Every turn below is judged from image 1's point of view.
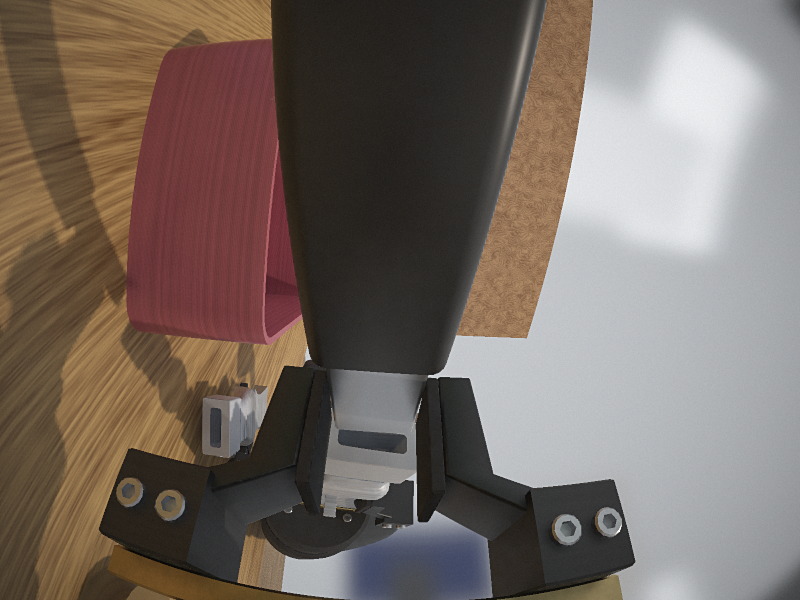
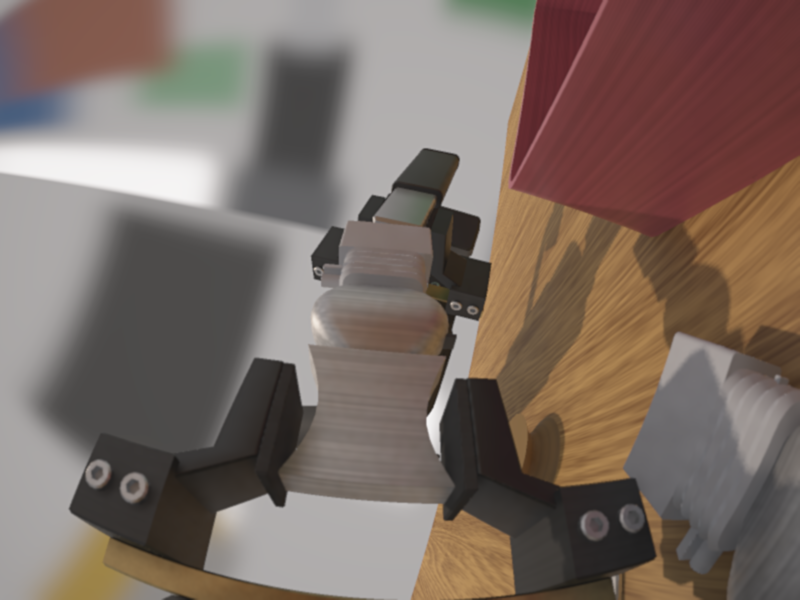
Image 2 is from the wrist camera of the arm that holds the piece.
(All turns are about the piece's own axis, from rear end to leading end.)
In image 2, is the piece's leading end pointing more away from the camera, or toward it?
away
